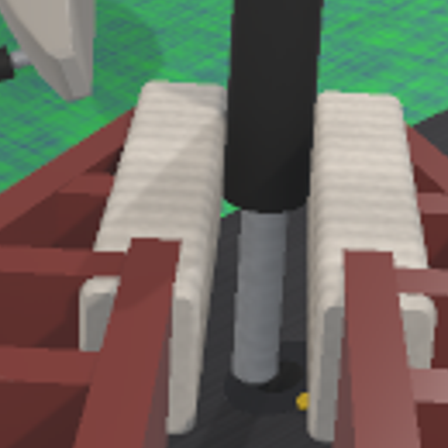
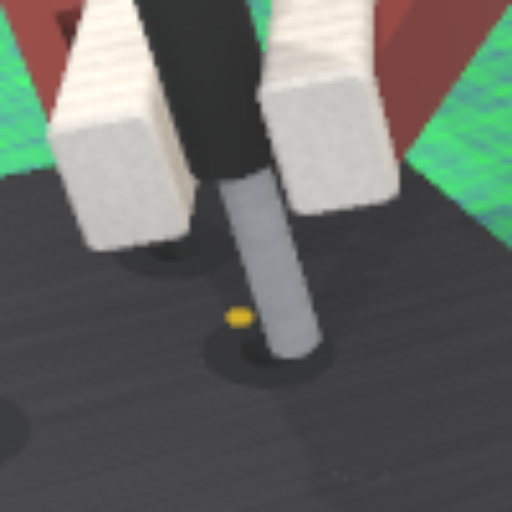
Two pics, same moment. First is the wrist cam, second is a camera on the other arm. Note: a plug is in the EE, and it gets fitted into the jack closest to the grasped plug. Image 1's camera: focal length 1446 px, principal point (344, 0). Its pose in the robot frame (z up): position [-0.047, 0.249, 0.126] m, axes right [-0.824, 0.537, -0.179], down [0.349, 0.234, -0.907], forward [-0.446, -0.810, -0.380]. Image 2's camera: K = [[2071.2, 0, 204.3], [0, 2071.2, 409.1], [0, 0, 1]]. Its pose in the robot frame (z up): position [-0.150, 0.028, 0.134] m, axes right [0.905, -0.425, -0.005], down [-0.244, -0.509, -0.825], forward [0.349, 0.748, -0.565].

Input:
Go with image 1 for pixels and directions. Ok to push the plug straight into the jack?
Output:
No. Swing the plug's upper end 15 deg left and 2 deg closer to the camera, pivoting on its tip. Move the plug 2.2 mm right. Then push it straight in.
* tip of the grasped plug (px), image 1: (254, 376)
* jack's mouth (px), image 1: (279, 377)
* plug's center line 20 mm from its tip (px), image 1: (267, 173)
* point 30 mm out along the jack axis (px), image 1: (208, 82)
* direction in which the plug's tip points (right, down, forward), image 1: [-0.07, 0.95, 0.30]
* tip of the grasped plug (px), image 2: (297, 347)
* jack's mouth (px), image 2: (268, 351)
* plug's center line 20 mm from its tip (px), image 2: (230, 129)
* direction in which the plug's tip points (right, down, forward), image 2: [0.27, 0.76, 0.59]
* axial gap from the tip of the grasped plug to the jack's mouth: 0.5 mm
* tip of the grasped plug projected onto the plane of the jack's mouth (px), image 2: (296, 353)
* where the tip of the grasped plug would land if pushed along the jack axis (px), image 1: (255, 380)
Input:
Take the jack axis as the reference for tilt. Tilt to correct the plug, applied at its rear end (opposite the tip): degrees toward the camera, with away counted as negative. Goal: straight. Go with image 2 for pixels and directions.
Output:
-4°
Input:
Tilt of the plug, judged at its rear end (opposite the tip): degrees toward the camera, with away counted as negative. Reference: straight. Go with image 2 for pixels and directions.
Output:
4°
